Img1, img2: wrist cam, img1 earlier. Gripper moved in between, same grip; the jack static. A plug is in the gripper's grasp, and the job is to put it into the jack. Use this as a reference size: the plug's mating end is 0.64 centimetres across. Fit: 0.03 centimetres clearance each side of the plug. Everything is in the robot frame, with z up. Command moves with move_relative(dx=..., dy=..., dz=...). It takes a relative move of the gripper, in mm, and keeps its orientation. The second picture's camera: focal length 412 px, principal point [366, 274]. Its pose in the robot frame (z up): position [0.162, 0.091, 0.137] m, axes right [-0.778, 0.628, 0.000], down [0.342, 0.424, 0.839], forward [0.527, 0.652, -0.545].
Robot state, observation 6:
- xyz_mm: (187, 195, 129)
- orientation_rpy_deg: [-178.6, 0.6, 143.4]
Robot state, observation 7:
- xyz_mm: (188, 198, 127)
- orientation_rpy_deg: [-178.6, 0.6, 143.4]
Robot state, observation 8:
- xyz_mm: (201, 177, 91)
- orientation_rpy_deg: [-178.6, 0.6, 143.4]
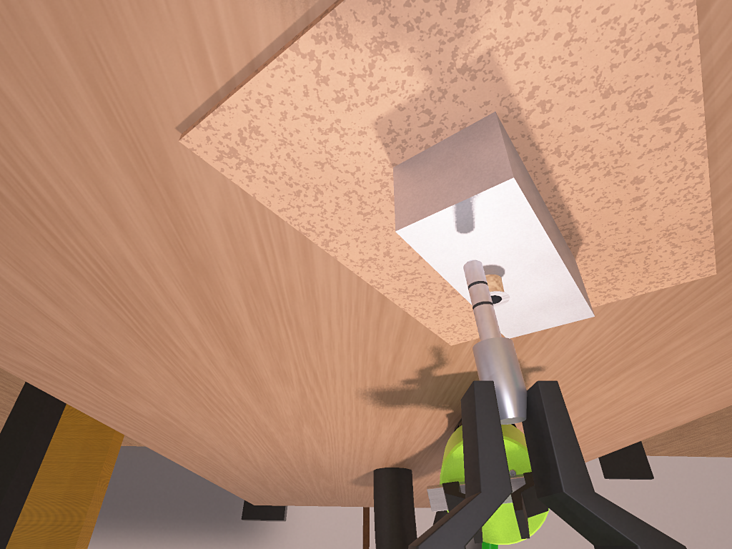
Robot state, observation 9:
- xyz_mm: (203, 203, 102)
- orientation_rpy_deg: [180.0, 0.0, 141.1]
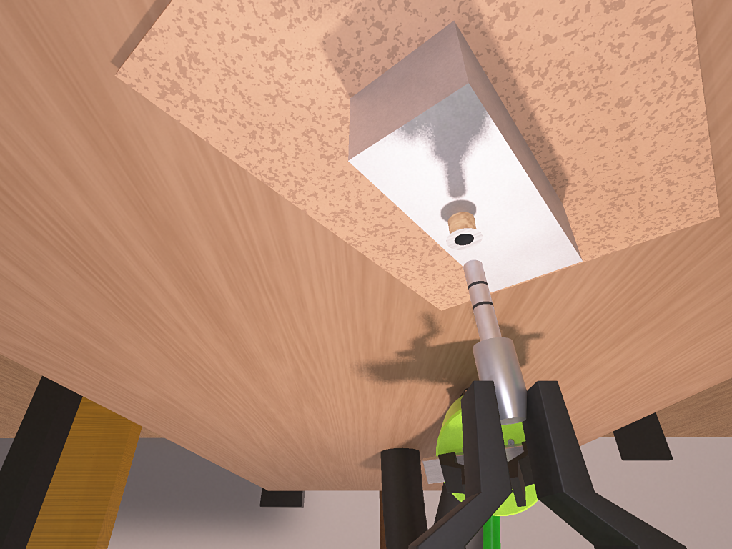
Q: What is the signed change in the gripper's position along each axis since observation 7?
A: (15, 5, -25)
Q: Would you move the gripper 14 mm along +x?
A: move_relative(dx=14, dy=0, dz=0)
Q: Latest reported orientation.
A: [180.0, 0.0, 141.1]
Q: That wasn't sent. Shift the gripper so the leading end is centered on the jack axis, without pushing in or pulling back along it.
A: move_relative(dx=2, dy=2, dz=0)
